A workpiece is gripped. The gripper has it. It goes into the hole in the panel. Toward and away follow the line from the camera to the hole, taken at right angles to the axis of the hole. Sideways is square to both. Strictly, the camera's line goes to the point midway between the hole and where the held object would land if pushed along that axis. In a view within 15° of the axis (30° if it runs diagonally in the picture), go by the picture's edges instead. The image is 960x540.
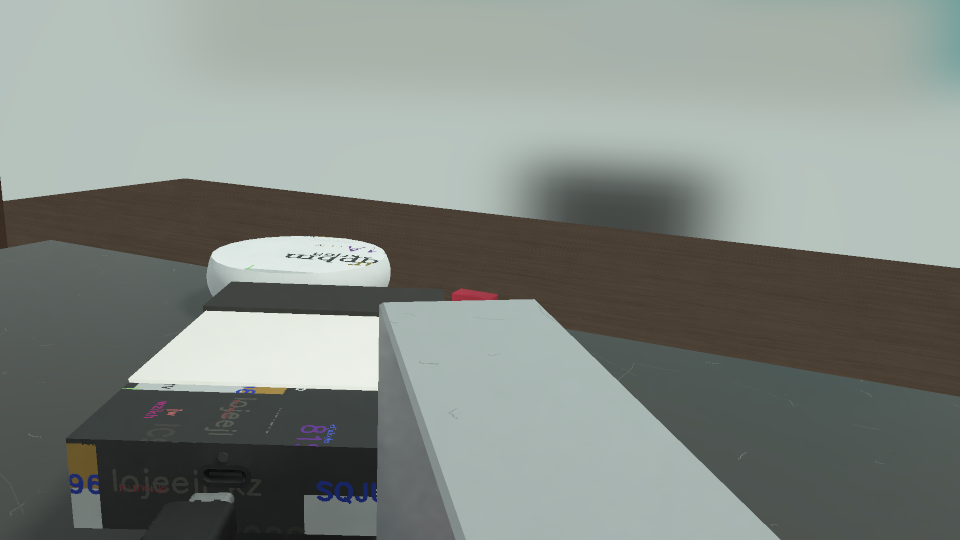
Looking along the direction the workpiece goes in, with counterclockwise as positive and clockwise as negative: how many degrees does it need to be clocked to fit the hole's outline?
-3°

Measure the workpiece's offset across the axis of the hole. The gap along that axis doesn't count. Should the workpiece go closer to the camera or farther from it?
Closer
